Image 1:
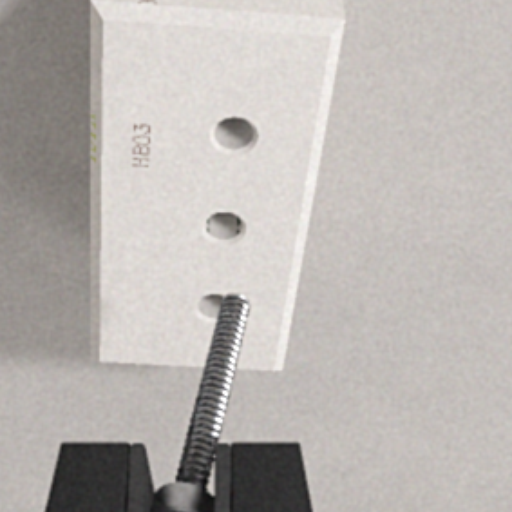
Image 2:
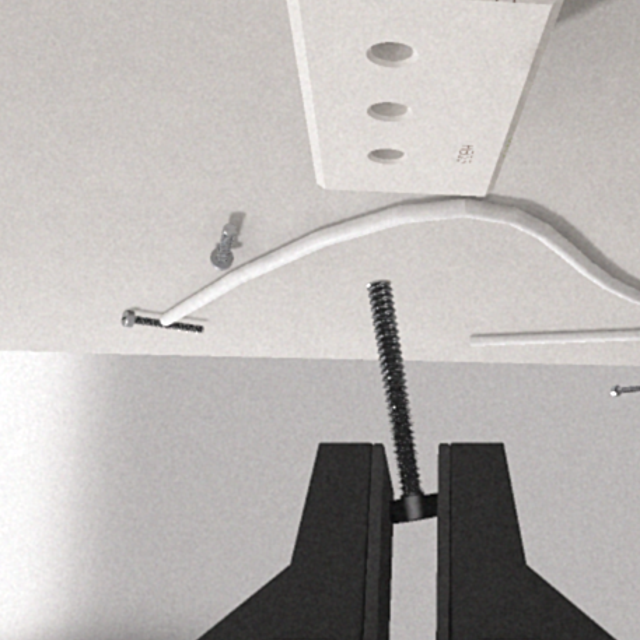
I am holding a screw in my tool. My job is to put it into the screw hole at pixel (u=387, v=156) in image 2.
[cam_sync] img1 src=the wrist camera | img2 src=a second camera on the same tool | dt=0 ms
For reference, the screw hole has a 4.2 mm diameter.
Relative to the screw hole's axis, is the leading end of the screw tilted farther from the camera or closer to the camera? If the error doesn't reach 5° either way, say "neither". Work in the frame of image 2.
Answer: neither
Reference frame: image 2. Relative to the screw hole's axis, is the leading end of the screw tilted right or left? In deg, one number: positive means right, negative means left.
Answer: -10
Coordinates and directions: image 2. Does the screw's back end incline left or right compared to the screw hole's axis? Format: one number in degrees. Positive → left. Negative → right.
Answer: -10
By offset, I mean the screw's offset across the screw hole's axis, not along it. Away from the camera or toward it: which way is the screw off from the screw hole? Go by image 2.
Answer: toward
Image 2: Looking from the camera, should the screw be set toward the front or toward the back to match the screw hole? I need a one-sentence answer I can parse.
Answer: It should be set toward the back.
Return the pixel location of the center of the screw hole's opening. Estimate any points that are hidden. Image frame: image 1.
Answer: [234, 136]
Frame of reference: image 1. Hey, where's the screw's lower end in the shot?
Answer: [236, 302]
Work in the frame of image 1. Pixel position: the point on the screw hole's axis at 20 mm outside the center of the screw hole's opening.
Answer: [235, 268]
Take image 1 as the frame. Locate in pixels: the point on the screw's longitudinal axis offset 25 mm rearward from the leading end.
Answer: [186, 504]
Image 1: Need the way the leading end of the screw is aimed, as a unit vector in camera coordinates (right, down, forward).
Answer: [0.16, -0.70, 0.69]
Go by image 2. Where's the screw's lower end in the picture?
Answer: [378, 282]
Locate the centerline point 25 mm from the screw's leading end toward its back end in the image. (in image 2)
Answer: [412, 497]
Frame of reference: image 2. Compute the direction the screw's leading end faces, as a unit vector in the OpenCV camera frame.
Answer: [-0.16, -0.98, 0.13]
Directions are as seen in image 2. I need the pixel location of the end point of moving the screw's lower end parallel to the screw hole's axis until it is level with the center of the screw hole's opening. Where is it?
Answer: [383, 135]
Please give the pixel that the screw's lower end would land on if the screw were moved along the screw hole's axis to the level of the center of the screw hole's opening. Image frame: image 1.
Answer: [234, 184]
